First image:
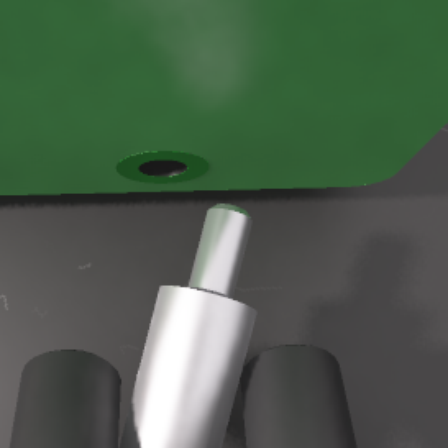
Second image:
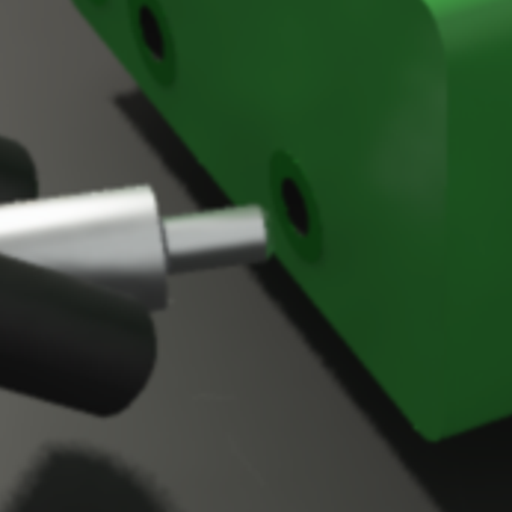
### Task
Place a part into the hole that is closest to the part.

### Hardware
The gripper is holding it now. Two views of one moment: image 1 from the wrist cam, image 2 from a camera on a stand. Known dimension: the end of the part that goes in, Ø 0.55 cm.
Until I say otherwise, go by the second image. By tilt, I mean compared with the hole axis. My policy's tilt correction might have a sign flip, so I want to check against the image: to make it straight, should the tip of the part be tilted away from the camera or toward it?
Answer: The tip should be tilted away from the camera.

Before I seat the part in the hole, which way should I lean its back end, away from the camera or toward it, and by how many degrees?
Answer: Toward the camera, by 12 degrees.

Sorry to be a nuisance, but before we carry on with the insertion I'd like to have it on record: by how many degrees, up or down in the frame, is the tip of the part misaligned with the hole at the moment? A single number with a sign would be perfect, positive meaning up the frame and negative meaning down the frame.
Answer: -10°

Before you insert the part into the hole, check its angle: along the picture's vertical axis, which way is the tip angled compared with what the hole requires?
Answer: Down

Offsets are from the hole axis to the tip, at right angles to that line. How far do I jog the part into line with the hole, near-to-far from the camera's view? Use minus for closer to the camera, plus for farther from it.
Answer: +9.5 mm

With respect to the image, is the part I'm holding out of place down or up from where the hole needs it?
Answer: down
